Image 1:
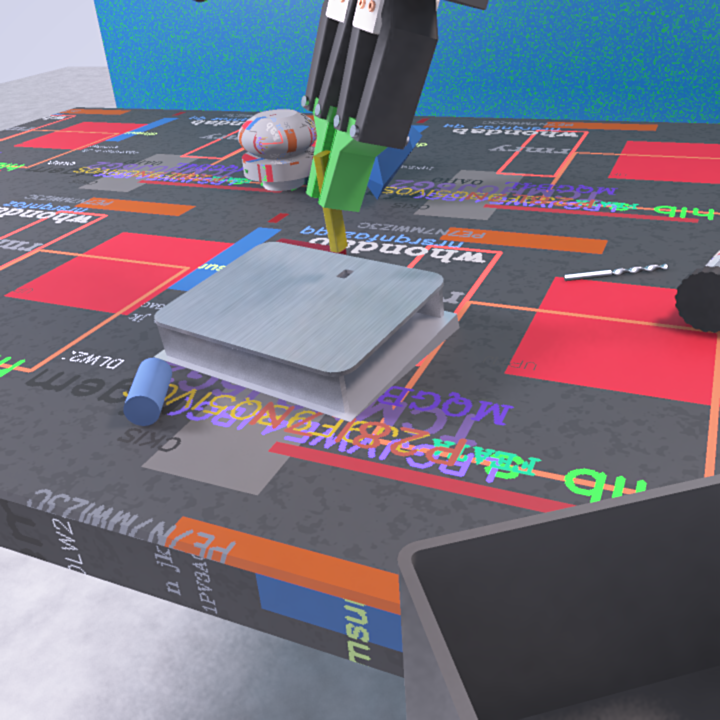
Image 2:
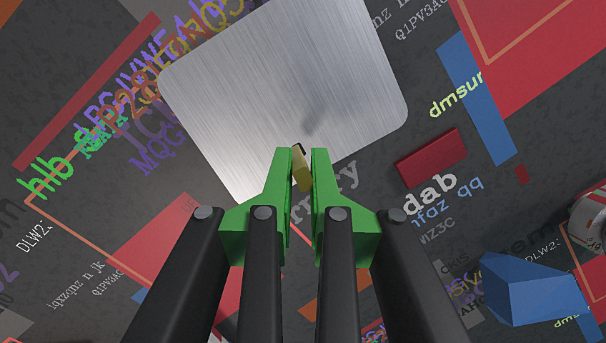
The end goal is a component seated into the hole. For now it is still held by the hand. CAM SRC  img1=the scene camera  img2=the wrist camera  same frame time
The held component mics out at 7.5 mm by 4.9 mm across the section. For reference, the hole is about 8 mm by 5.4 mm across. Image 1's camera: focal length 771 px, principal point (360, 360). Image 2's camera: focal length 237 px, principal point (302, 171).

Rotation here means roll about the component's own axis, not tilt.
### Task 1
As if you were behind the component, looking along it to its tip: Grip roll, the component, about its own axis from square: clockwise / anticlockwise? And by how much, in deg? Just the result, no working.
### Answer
27 deg anticlockwise

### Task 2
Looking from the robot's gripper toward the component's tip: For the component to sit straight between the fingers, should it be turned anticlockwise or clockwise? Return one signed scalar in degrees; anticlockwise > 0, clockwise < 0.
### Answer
-27

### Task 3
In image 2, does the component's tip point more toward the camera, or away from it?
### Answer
Away
